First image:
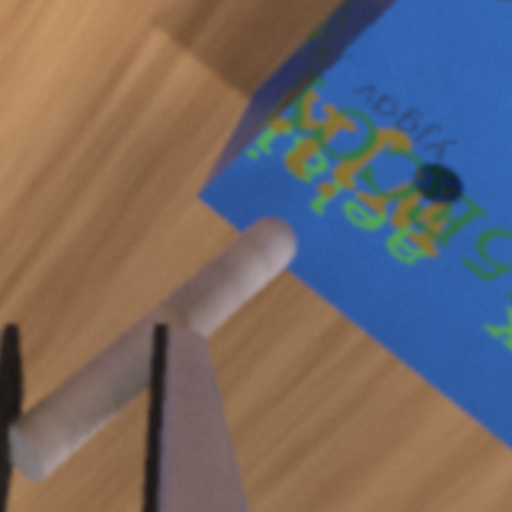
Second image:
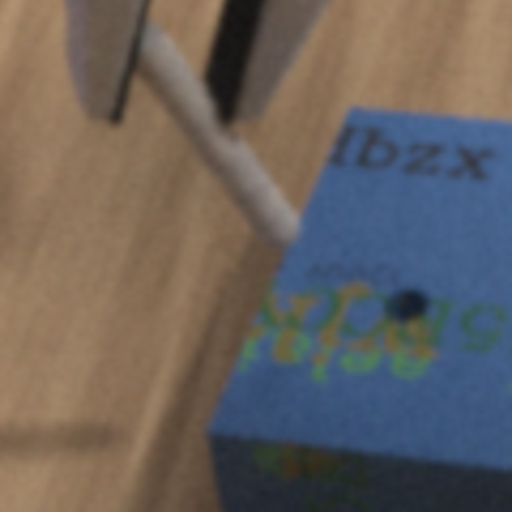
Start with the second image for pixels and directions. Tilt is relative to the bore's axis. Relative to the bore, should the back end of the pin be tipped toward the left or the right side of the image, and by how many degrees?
Toward the right side, 21 degrees
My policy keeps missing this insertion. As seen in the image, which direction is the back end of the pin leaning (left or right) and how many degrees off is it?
Left, 21 degrees
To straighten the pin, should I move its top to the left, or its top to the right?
Top to the right
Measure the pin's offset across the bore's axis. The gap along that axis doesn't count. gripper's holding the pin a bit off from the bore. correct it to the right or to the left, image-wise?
to the right
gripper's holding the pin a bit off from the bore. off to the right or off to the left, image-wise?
to the left
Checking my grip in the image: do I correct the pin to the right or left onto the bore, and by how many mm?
Right, 12 mm
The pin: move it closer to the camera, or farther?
Farther
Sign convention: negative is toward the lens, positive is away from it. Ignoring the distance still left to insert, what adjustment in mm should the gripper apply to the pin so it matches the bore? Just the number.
1
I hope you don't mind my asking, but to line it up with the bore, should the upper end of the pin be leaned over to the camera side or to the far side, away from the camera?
Far side
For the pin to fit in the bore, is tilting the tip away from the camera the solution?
No
